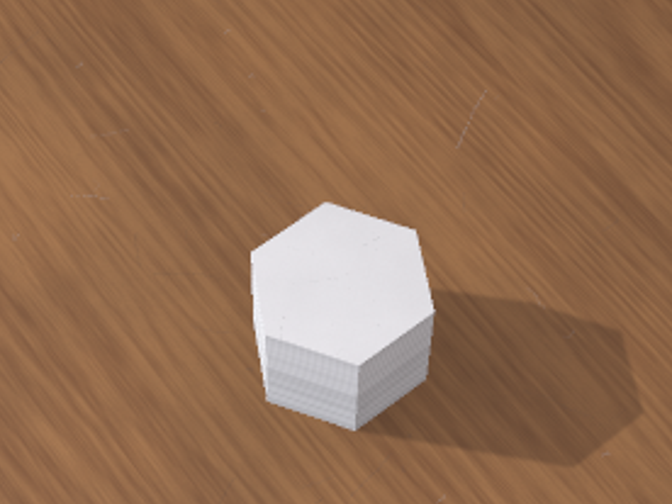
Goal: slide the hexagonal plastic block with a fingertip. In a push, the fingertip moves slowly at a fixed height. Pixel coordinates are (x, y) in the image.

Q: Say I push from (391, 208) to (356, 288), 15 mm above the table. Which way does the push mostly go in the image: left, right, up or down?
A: down

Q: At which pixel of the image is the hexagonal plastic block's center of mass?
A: (340, 317)

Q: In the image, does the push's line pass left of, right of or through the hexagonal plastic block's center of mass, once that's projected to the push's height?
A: Through it

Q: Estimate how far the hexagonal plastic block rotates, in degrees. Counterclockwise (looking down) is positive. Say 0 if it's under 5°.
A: 0
